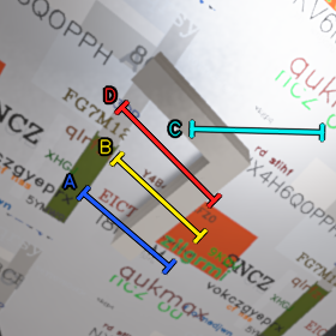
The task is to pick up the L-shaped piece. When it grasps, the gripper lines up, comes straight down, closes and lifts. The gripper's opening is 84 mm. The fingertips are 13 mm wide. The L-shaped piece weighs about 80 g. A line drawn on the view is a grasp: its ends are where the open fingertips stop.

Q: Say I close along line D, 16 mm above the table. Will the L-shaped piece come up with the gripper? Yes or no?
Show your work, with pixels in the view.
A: Open fingertips: (121, 107) and (214, 200)
Way in: clear.
The fingers overlap it by 12 mm from their tips.
Width at the pads: 17 mm
Once gripped, the pads press on it head-on.
Weight: about 80 g
Center of mass: (181, 165), 16 mm horizontally from the middle of where it's gripped
The pads can hold that.
Answer: Yes
